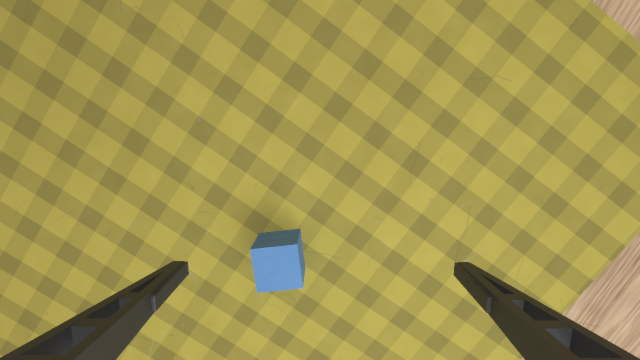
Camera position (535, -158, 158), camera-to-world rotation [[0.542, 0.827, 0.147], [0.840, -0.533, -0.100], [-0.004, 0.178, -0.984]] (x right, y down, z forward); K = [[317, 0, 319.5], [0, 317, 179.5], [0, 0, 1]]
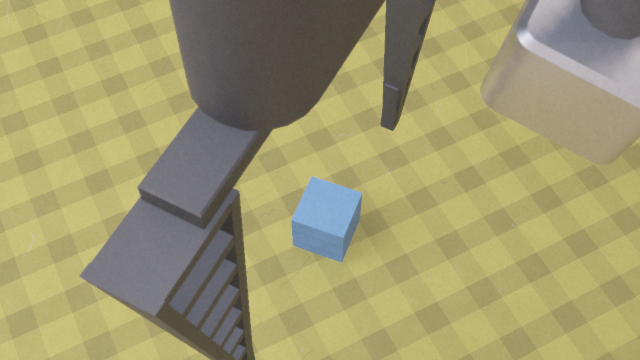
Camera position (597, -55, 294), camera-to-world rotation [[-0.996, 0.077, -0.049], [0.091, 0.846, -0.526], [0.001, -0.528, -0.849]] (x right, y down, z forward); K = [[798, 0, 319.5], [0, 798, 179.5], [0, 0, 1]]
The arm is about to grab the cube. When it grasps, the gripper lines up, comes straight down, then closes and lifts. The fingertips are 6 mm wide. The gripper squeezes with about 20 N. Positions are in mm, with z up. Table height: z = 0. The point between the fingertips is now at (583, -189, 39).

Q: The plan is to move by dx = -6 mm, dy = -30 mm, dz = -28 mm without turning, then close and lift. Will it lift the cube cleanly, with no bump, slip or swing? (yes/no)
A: yes
